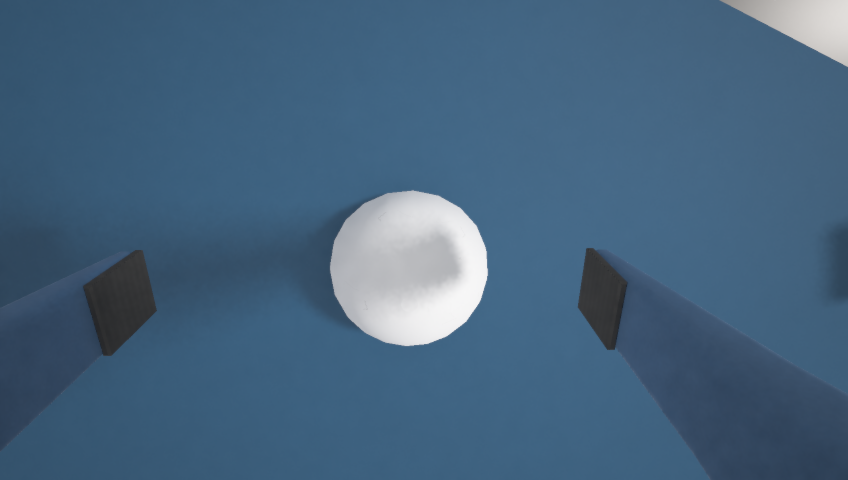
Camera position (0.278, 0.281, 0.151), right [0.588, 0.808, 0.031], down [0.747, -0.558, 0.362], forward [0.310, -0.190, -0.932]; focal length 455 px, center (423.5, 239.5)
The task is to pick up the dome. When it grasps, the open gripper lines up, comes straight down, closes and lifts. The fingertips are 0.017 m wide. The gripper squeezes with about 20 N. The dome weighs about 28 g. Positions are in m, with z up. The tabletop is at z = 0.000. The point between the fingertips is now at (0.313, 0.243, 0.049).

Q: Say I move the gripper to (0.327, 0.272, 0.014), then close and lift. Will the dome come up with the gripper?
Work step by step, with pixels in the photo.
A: Open fingertips: (308, 211) and (643, 211)
Their height above the table: 0.014 m
Way in: clear.
The fingers overlap it by 0.009 m from their tips.
They only catch its edge, so the first finger pushes it aside.
Answer: No
